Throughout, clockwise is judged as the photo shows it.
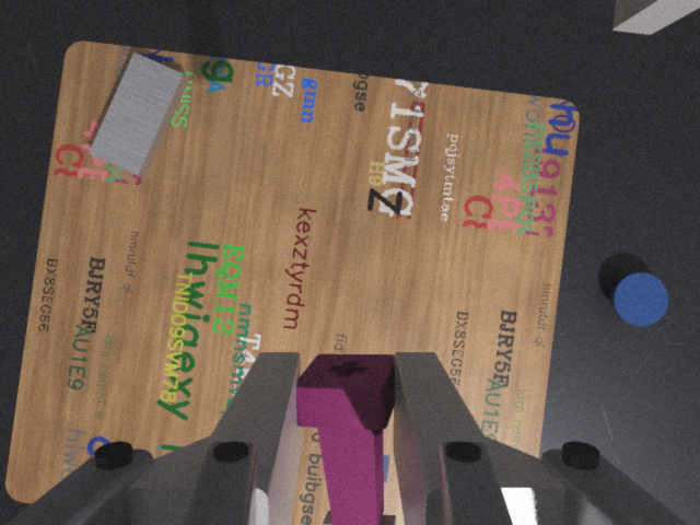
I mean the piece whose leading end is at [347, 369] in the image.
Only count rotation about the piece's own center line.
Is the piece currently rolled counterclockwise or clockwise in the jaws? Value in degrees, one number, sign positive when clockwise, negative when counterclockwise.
13.3
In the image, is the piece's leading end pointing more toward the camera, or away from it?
toward
